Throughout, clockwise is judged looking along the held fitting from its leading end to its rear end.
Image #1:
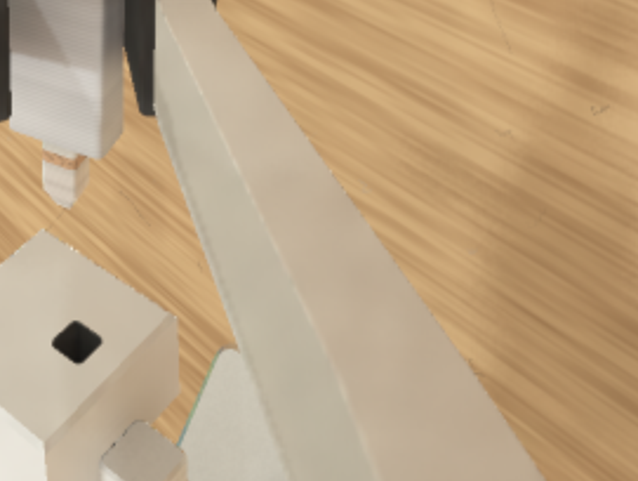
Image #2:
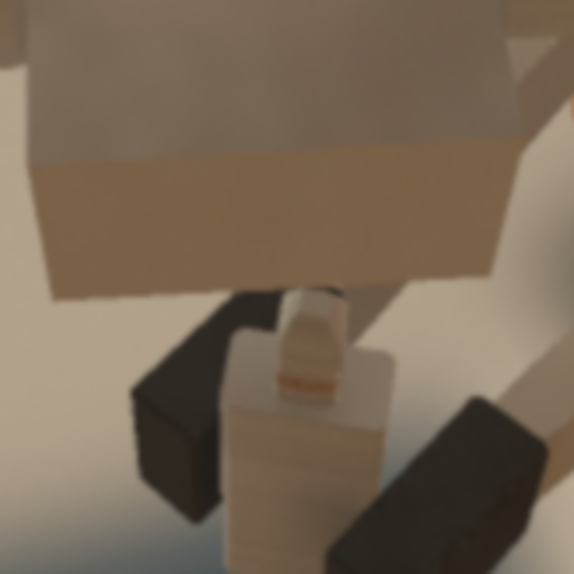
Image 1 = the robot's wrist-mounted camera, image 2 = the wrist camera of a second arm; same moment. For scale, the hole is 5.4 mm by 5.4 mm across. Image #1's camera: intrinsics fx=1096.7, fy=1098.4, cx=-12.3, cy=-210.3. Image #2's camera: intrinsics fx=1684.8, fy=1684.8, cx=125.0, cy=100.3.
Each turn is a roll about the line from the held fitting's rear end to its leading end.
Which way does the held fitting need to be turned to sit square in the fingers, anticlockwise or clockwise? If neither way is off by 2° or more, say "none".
Clockwise
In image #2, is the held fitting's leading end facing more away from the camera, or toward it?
Toward
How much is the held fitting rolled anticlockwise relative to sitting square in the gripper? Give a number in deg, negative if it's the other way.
+32
